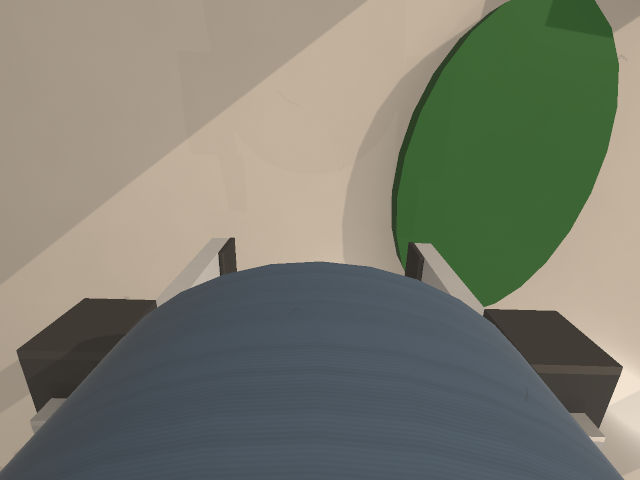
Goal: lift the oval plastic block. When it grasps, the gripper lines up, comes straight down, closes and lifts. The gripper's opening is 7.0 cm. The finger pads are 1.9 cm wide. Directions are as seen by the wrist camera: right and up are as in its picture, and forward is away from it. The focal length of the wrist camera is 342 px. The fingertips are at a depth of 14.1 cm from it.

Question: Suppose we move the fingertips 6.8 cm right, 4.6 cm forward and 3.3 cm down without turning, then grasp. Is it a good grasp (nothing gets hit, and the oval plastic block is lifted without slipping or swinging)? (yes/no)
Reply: no

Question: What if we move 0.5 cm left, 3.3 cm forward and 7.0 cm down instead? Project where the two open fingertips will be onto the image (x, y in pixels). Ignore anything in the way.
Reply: [242, 393] and [380, 397]

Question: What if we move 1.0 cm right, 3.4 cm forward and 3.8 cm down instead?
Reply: [271, 328] and [408, 332]

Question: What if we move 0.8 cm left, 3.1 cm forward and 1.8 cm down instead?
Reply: [235, 291] and [374, 294]
